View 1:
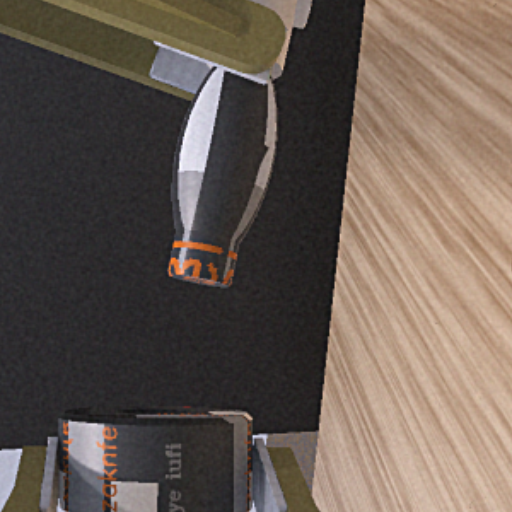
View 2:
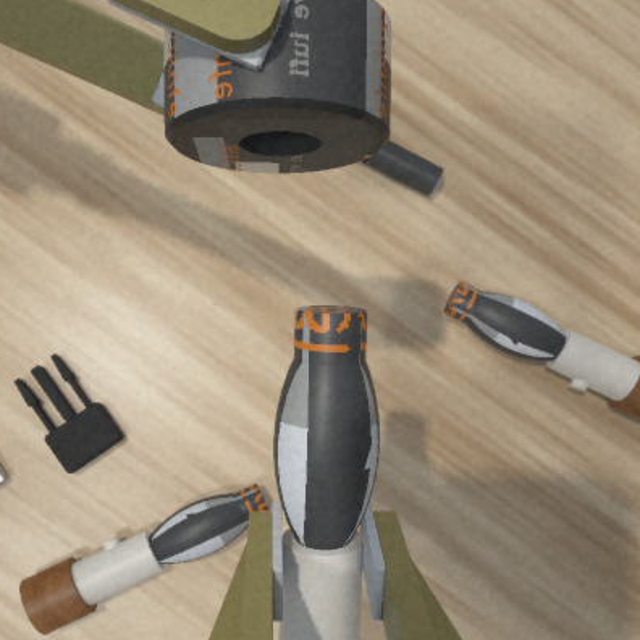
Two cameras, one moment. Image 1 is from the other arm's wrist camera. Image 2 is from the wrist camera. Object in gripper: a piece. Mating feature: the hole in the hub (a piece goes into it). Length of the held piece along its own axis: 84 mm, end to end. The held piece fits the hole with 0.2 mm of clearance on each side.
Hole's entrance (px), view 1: (152, 411)
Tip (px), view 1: (198, 280)
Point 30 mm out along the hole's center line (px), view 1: (153, 238)
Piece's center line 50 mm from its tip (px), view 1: (254, 14)
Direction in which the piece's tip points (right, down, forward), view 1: [-0.20, 0.98, 0.02]
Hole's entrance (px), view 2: (280, 144)
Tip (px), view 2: (331, 309)
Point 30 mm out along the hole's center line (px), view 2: (279, 346)
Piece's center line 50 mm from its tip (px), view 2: (320, 588)
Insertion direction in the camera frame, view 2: [0.00, -1.00, -0.06]
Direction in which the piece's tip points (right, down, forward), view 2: [0.02, -0.97, -0.26]
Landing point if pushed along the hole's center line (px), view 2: (332, 161)
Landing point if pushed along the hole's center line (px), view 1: (197, 408)
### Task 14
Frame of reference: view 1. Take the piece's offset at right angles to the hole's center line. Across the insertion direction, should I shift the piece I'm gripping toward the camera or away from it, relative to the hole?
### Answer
I should shift it toward the camera.
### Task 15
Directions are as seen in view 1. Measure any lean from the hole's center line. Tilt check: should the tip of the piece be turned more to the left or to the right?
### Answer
right
